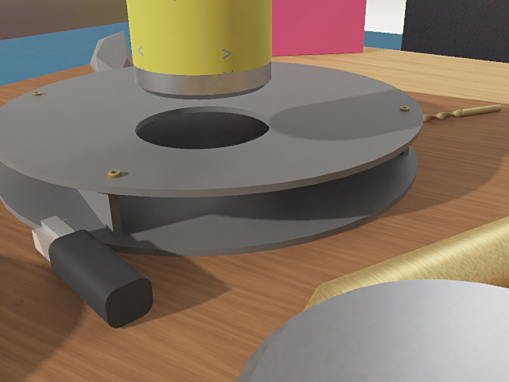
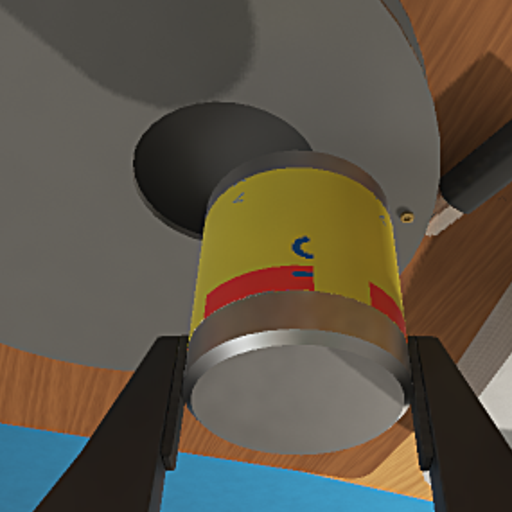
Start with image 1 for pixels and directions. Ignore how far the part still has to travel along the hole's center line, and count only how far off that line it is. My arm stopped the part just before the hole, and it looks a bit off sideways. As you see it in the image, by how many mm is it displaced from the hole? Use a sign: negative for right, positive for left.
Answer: -1.2 mm
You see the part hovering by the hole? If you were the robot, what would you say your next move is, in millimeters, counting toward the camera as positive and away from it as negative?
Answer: -22.1 mm
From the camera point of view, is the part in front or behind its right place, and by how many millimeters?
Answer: In front, 22.1 mm
